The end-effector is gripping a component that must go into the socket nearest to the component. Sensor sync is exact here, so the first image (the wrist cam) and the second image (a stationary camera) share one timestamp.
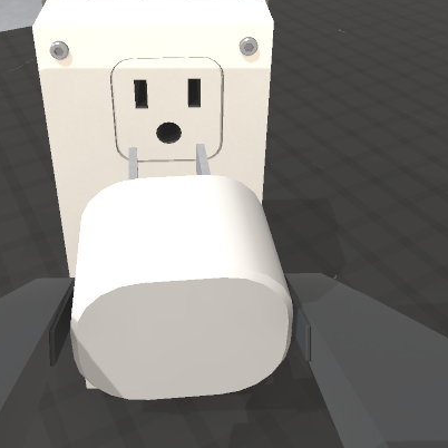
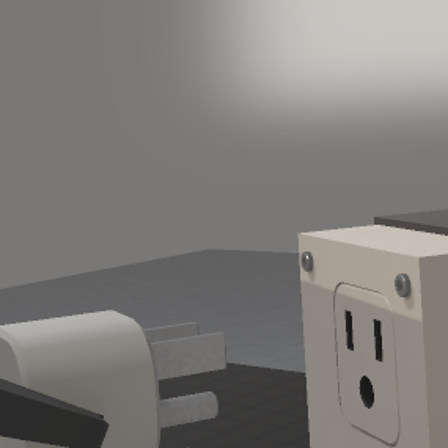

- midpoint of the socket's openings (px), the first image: (168, 112)
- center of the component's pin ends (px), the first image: (167, 180)
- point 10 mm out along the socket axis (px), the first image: (168, 134)
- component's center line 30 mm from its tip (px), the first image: (179, 297)
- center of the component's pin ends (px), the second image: (212, 372)
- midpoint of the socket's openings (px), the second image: (364, 361)
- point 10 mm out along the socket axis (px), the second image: (318, 369)
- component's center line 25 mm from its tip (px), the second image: (80, 394)
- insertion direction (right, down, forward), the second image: [0.91, -0.04, 0.42]
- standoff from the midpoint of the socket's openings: 31 mm
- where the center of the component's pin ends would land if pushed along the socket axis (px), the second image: (364, 348)
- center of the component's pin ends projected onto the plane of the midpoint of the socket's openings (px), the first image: (168, 103)
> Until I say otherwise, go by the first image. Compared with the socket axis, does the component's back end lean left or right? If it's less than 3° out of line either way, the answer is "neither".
right
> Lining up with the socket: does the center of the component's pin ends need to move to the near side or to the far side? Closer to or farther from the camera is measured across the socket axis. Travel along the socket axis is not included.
far side
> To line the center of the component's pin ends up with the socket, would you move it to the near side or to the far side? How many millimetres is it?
far side, 3 mm
